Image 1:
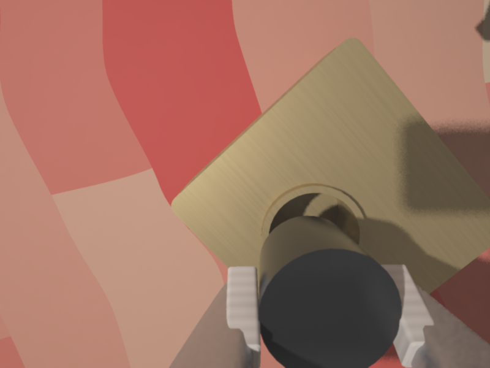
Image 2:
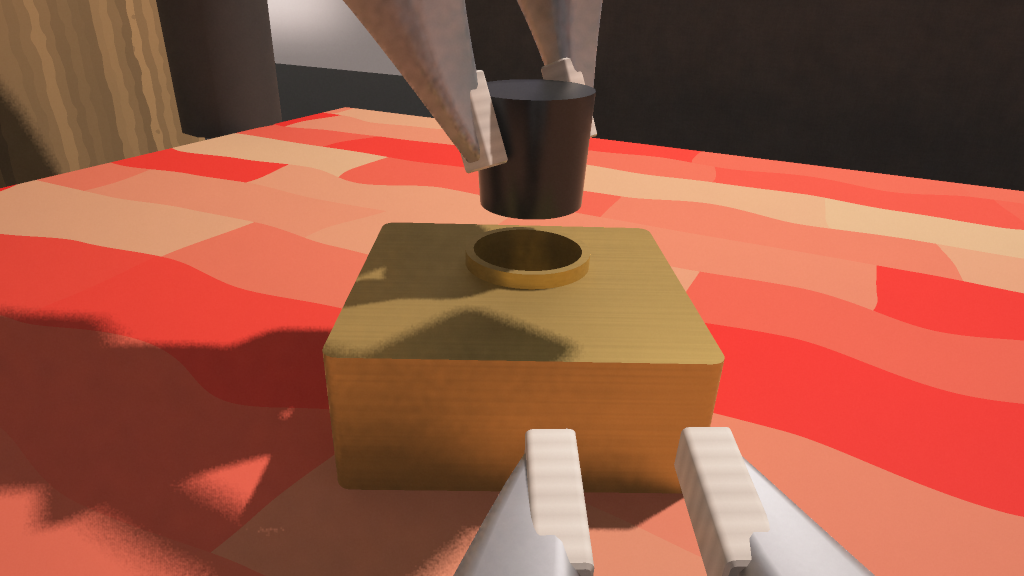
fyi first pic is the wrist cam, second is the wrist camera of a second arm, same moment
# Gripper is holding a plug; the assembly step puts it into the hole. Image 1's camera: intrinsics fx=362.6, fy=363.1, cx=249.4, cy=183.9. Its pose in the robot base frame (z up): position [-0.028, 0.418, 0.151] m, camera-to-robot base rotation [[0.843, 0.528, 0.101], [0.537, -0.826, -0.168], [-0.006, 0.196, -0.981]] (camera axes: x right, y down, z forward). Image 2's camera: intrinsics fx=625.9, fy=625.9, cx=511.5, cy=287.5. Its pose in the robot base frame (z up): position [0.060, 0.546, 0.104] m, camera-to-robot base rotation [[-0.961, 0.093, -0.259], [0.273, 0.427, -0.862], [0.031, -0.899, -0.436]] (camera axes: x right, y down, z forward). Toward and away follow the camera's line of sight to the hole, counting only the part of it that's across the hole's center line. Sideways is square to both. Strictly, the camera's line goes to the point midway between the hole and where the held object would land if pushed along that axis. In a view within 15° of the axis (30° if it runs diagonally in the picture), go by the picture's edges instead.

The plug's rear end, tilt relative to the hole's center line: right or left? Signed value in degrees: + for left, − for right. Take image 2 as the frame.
1
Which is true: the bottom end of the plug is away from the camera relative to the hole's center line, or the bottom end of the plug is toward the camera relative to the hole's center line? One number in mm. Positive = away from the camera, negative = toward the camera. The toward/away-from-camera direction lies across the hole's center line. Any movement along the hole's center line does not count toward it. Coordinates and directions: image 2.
5
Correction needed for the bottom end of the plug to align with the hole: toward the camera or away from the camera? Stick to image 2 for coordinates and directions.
toward
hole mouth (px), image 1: [314, 237]
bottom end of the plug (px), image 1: [306, 260]
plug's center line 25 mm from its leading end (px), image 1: [325, 305]
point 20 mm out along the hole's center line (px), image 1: [326, 262]
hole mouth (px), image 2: [527, 248]
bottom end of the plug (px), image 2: [530, 201]
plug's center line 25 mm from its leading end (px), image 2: [533, 107]
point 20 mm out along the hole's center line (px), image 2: [531, 177]
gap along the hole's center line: 12 mm
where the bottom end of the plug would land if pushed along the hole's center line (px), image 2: [528, 241]
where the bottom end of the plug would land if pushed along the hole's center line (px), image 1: [301, 246]
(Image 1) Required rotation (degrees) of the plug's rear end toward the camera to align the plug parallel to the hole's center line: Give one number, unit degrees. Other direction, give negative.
1
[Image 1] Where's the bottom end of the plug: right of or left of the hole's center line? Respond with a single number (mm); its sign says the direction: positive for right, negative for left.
-5
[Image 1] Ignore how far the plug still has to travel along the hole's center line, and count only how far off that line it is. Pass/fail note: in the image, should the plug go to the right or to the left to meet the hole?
To the right
